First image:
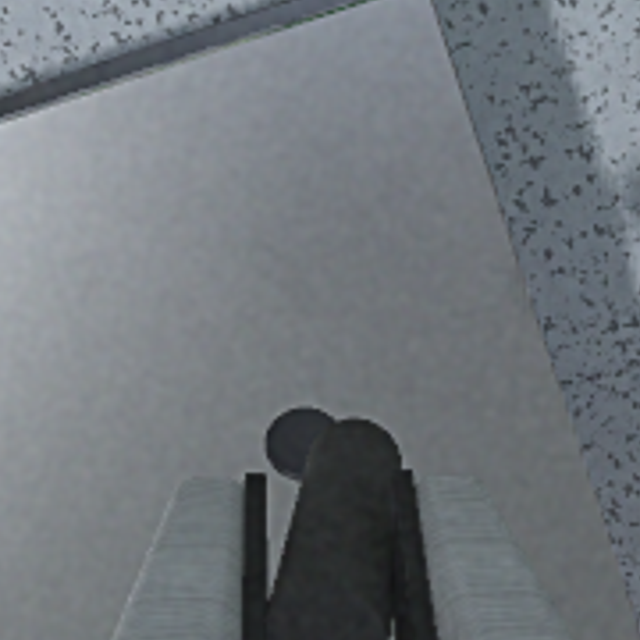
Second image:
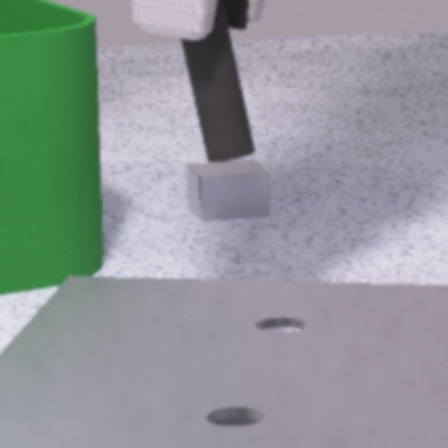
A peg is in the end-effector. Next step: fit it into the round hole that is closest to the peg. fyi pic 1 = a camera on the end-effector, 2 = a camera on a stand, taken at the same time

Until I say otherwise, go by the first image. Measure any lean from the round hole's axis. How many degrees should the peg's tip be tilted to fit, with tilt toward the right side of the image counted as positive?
-4°

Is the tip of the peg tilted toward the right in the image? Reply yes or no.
yes

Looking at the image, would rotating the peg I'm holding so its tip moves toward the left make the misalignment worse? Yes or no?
No

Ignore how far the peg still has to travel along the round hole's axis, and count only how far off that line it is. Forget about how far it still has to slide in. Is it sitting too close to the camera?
Yes

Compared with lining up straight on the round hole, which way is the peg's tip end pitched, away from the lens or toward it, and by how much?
Away from the lens, 10°

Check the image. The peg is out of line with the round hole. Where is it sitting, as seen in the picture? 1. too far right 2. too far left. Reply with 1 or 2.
1

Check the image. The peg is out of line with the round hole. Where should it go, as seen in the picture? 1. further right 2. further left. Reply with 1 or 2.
2

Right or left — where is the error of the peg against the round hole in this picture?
Right
